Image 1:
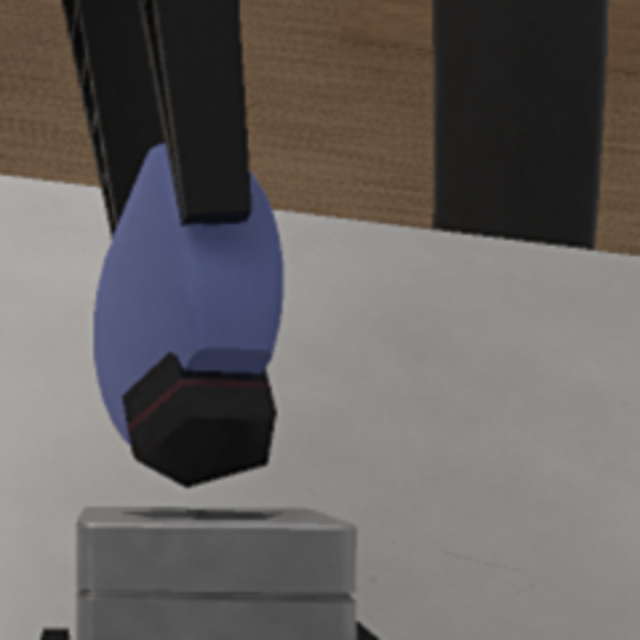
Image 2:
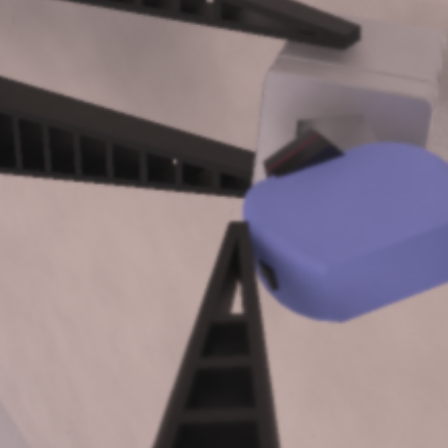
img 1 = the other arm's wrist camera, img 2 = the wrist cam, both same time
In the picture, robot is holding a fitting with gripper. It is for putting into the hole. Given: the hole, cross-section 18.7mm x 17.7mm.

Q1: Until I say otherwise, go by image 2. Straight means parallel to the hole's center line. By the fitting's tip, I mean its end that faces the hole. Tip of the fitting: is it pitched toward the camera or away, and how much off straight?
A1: Away, 16°

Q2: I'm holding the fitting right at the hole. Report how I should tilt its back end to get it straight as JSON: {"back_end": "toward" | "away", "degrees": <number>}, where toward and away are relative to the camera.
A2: {"back_end": "away", "degrees": 16}

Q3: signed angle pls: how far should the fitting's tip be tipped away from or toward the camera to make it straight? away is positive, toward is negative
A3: -16°

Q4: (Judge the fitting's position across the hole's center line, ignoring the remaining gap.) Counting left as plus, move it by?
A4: -4.3 mm

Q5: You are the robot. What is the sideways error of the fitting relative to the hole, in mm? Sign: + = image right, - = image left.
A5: -4.3 mm

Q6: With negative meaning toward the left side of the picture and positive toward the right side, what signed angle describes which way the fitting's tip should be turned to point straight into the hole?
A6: +29°

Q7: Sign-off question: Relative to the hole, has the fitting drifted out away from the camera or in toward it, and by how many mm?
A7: Out away from the camera, 1.2 mm

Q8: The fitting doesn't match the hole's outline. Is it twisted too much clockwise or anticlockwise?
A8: anticlockwise

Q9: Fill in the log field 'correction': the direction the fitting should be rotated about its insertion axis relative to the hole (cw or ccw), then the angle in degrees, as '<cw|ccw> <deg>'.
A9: cw 18
